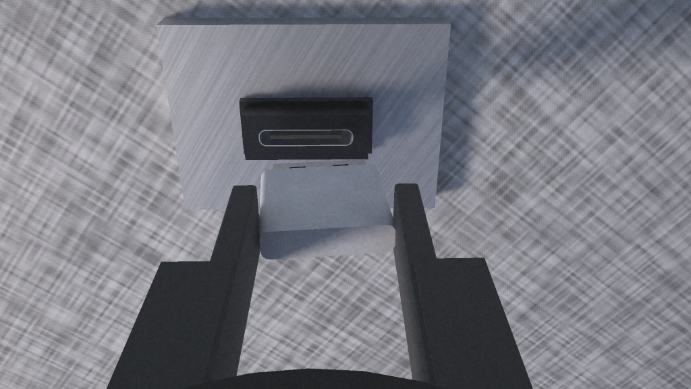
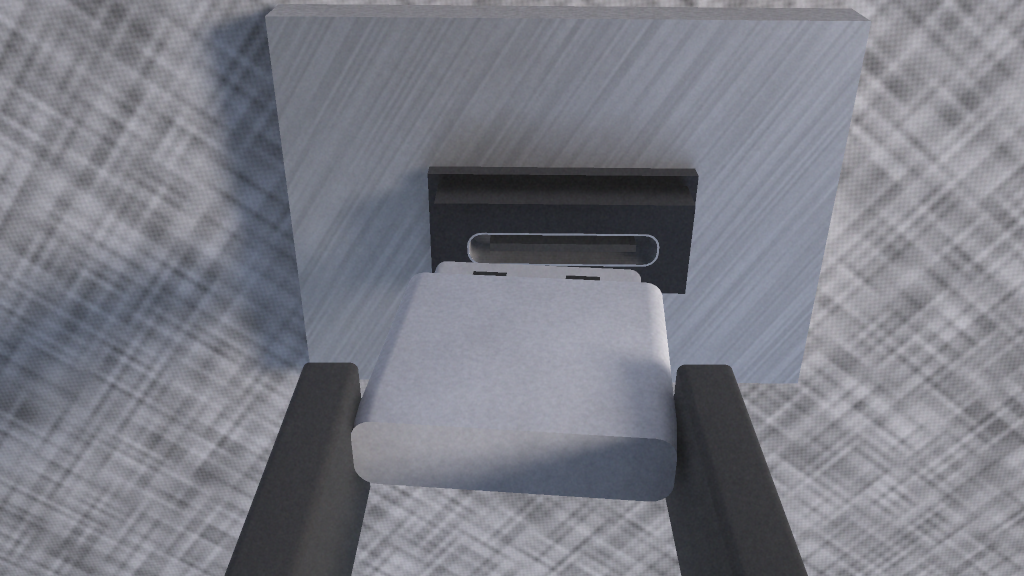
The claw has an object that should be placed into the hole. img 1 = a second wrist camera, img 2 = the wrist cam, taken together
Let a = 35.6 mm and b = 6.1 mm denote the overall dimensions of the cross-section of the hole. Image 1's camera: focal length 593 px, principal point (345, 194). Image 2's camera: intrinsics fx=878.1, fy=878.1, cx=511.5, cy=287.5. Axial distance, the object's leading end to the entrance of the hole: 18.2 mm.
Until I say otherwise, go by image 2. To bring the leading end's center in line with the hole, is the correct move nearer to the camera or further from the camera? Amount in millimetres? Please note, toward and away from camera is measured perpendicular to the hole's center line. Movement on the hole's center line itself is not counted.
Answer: 4.2 mm further
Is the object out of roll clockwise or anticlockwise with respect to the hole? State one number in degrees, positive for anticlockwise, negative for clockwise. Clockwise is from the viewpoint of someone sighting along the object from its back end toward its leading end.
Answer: 0
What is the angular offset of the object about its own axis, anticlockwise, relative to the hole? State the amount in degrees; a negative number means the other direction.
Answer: 0
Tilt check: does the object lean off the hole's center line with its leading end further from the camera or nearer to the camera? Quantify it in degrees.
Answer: 1° further
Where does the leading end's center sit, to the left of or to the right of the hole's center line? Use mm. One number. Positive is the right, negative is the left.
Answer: -4.9
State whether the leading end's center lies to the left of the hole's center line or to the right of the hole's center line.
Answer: left
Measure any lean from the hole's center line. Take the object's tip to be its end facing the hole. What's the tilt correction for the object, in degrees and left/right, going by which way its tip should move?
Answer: 5° left
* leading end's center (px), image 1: (318, 167)
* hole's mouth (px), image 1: (306, 137)
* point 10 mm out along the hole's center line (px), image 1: (304, 148)
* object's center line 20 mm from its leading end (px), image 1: (322, 195)
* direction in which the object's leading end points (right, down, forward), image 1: [-0.10, -0.50, 0.86]
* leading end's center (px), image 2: (537, 278)
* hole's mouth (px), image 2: (563, 249)
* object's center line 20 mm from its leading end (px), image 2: (528, 341)
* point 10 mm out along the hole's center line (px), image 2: (565, 274)
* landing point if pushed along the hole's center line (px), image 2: (535, 231)
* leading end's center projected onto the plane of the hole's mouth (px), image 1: (319, 146)
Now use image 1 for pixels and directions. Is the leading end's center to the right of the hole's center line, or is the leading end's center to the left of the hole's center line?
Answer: right
